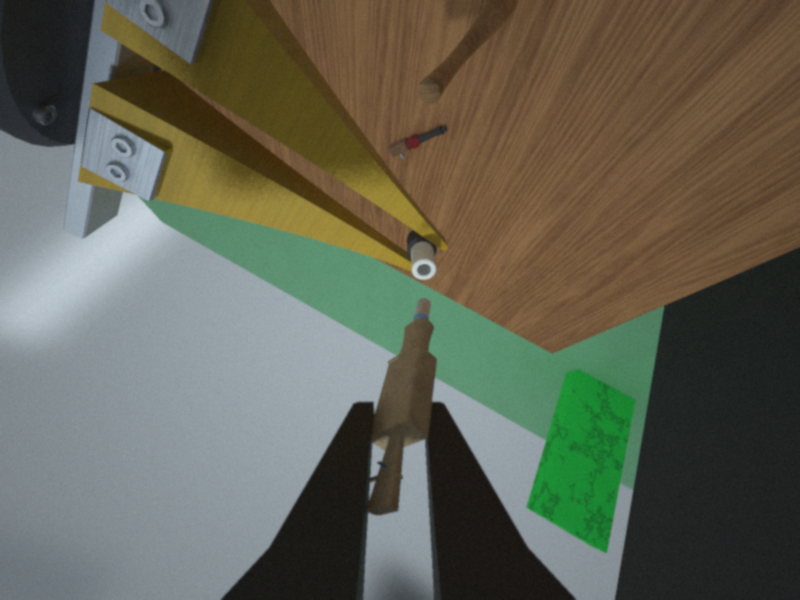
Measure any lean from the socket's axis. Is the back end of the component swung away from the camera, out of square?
No
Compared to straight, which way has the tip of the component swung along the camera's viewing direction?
Away from the camera
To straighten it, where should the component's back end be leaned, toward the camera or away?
It should be leaned away from the camera.
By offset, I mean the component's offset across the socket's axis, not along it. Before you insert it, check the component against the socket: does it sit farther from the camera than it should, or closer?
Farther
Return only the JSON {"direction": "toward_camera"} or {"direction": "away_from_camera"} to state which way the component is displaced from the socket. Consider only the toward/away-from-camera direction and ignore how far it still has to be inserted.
{"direction": "away_from_camera"}
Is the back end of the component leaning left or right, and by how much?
Left, 10°
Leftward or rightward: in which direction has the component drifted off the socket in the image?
Leftward
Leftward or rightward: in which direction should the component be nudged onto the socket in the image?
Rightward
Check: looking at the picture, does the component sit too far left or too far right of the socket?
Too far left
